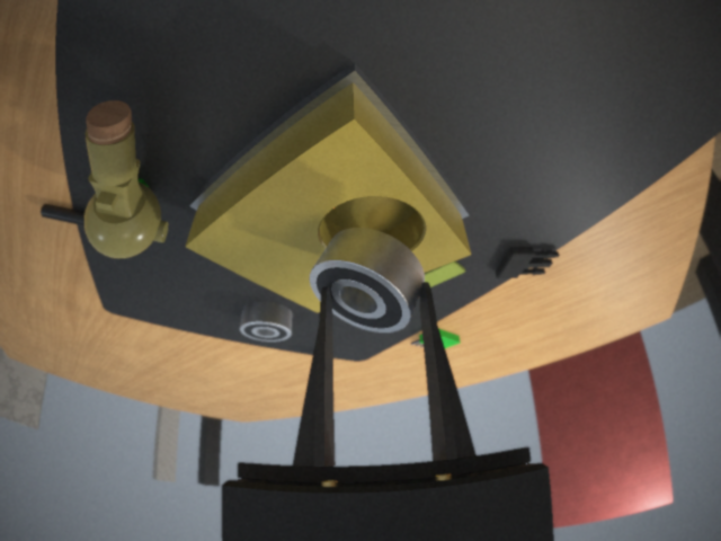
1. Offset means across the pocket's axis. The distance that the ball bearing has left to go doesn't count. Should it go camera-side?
Yes.
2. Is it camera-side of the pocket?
No.
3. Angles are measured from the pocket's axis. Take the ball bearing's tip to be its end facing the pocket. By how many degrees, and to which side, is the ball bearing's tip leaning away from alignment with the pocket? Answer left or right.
25 degrees, right
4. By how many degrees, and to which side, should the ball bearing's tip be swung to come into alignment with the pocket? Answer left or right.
25 degrees, left
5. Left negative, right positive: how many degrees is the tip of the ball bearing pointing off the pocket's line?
25°
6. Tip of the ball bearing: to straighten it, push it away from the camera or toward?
Toward
